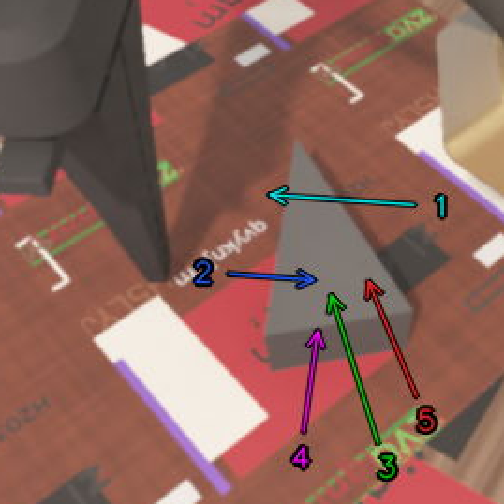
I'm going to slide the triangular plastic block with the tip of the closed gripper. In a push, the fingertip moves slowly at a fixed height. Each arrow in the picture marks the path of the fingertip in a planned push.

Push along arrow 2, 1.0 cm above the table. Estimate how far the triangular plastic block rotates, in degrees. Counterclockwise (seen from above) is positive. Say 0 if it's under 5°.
0
